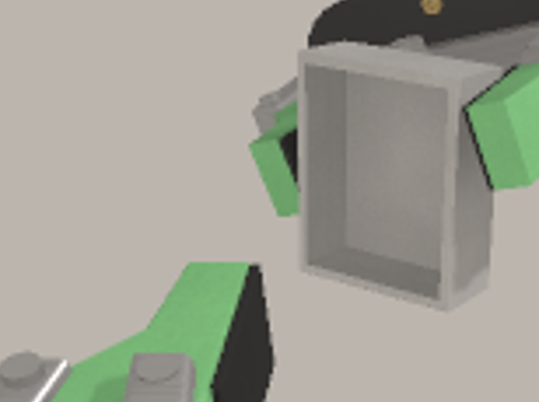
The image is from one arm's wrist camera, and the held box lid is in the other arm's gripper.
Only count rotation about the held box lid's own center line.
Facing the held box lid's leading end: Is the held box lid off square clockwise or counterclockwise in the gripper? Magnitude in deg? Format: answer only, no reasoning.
18° clockwise
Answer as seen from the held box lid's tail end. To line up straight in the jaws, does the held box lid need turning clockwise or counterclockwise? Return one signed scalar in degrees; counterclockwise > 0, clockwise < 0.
-18
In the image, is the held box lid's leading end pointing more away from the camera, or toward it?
Toward
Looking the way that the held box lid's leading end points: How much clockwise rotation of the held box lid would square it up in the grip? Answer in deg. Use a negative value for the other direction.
+18
